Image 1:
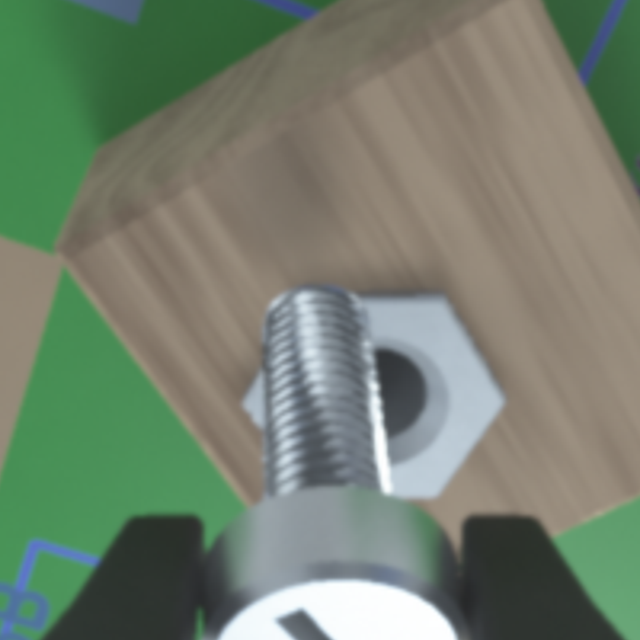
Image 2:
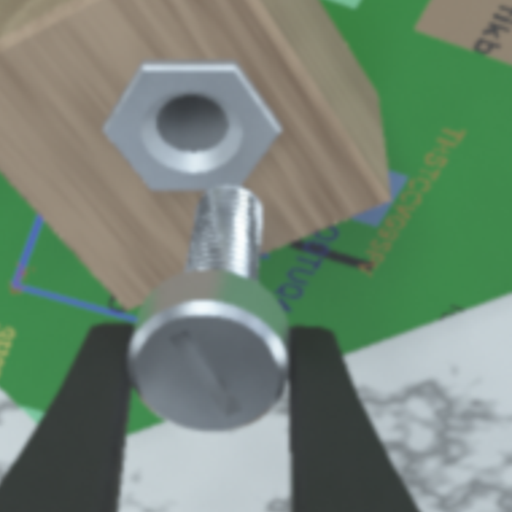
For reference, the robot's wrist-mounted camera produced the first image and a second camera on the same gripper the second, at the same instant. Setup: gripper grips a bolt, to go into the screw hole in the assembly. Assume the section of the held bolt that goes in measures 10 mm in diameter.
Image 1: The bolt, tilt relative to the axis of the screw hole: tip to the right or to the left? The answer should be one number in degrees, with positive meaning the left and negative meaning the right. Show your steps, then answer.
Tip at [316, 324]
30 mm back along its center line: [330, 569]
If it were straight, that would be at [312, 507]
The difference has a component of 16.2 px to the right
At about 13.64 px/mm, that's 16.2 / 13.64 = 1.2 mm
Its back end leans asin(1.2 / 30) = 2° that way, so its tip points to the left
=> 2
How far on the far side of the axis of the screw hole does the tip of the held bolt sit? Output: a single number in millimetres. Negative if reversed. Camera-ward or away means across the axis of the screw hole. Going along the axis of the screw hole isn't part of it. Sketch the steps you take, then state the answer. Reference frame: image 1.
Image 1: tip at [316, 324], screw hole at [374, 404]
Image 2: tip at [229, 212], screw hole at [191, 132]
Let g be the gap along the axis, d the offset away from image 1's camera, and s the offset to the right in image 1
s ≈ -5.4 mm
In image 1 it looks -7.6 mm out along the axis: 0.49 g + 0.87 d + 0.04 s = -7.6
In image 2 it looks 11.2 mm out along the axis: 0.6 g - 0.79 d + 0.09 s = 11.2
Solving: g = 4.8 mm, d = -11.2 mm
=> -11.2
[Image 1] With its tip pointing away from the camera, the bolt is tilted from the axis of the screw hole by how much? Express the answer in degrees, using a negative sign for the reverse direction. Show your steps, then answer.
Tip at [316, 324]
30 mm back along its center line: [330, 569]
If it were straight, that would be at [312, 507]
The difference has a component of 67.9 px further from the camera
At about 11.19 px/mm, that's 67.9 / 11.19 = 6.1 mm
Its back end leans asin(6.1 / 30) = 12° that way, so its tip points nearer to the camera
=> -12
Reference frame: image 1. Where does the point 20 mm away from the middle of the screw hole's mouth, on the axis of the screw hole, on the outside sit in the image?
[380, 519]
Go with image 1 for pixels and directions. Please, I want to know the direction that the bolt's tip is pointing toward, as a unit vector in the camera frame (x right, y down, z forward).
[-0.04, -0.69, 0.72]
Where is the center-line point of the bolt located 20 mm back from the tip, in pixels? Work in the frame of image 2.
[219, 286]
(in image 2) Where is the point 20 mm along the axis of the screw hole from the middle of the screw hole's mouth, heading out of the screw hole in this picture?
[183, 224]
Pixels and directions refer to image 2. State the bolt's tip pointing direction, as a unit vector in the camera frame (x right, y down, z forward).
[0.07, -0.45, 0.89]
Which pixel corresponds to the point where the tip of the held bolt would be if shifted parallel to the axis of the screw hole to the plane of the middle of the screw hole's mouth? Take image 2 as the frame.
[230, 191]
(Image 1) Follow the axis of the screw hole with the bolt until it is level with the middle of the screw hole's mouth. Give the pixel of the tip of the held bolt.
[316, 301]
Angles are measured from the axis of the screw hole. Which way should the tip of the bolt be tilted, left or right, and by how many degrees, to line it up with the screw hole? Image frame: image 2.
Left, 3 degrees
